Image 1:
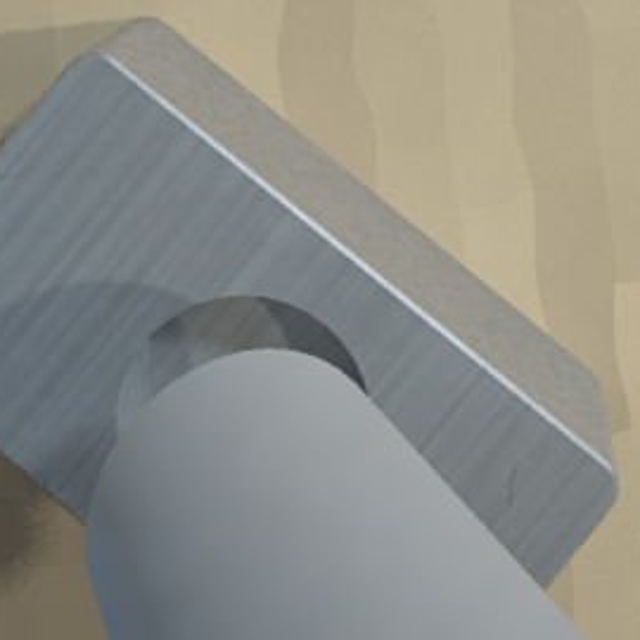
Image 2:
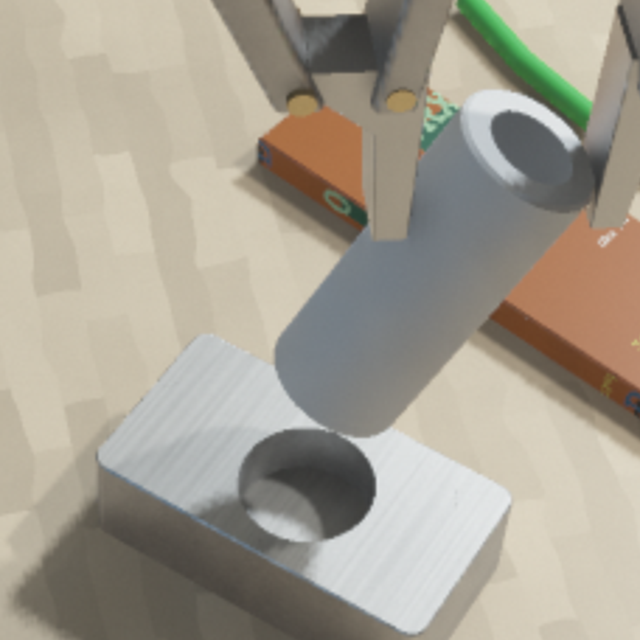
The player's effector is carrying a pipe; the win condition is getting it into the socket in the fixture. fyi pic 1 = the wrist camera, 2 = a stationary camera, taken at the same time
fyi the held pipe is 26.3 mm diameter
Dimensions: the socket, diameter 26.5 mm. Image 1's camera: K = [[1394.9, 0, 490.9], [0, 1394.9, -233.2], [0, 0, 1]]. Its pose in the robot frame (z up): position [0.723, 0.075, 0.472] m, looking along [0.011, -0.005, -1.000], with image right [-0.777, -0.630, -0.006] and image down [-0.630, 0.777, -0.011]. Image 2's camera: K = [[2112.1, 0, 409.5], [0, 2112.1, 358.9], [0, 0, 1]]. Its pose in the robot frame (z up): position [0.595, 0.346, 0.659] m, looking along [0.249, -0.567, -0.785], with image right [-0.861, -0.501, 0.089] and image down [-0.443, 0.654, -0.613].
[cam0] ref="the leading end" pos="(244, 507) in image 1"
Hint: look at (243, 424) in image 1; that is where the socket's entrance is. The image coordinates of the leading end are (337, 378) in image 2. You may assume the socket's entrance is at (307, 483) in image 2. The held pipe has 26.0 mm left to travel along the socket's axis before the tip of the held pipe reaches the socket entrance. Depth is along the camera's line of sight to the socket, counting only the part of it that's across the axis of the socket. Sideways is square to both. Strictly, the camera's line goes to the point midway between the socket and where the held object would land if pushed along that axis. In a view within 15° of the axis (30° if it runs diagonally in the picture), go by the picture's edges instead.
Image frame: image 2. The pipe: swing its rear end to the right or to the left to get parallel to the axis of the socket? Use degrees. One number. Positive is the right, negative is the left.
-25

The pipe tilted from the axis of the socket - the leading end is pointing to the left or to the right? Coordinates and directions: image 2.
left

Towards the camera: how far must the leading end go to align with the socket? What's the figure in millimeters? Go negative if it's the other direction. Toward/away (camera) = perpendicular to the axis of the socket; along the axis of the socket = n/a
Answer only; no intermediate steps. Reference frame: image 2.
5.8

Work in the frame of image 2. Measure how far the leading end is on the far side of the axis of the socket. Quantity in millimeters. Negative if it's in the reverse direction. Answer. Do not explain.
5.8
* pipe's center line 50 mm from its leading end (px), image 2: (483, 205)
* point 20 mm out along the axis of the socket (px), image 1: (202, 527)
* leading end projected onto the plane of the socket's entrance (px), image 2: (328, 460)
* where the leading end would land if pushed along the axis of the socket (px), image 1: (290, 376)
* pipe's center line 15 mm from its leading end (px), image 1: (299, 599)
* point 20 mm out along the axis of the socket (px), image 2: (312, 421)
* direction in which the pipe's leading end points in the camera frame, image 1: [-0.43, 0.02, 0.90]

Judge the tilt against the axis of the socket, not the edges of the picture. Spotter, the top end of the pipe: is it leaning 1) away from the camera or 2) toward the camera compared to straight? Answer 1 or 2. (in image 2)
1
